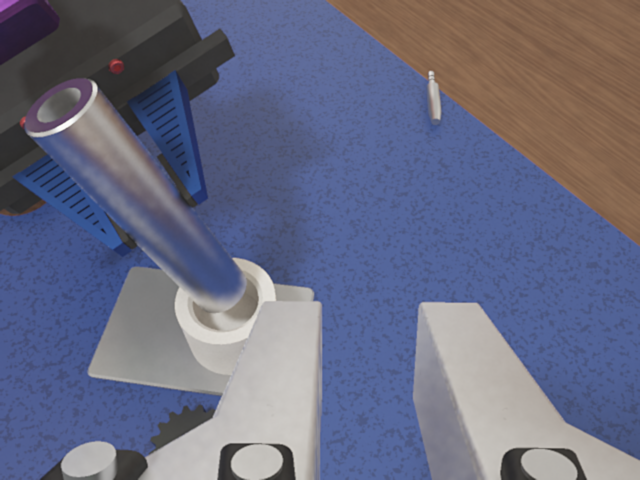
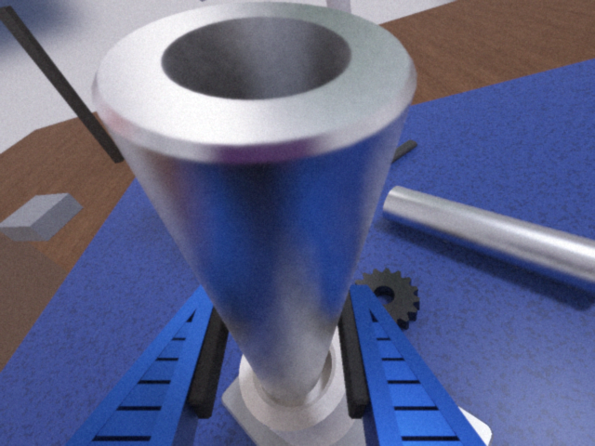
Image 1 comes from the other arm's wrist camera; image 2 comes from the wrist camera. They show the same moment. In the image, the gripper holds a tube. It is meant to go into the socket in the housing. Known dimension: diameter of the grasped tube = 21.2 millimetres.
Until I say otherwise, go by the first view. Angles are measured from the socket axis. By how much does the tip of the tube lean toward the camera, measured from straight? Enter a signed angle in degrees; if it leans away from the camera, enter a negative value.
6.0°

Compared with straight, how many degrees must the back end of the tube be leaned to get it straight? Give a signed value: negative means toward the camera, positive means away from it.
-6.0°

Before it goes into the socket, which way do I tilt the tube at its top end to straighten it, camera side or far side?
Camera side

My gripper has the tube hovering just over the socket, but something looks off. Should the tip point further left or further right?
Further left.

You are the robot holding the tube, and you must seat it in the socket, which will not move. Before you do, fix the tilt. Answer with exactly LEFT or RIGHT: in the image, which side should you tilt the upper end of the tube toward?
RIGHT

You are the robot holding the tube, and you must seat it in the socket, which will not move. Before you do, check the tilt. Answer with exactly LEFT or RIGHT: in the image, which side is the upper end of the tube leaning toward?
LEFT

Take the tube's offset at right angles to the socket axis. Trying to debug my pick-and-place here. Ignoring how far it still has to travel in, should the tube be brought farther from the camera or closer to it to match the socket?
Closer
